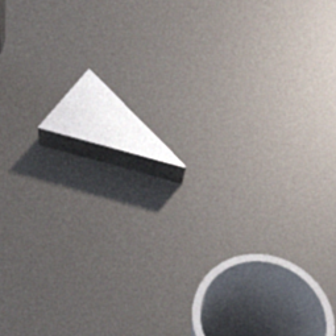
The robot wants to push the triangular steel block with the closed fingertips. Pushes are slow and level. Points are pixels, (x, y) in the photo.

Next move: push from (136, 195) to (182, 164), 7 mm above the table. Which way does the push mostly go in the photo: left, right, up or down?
right

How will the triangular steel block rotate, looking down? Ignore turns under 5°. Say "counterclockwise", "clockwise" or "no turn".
counterclockwise
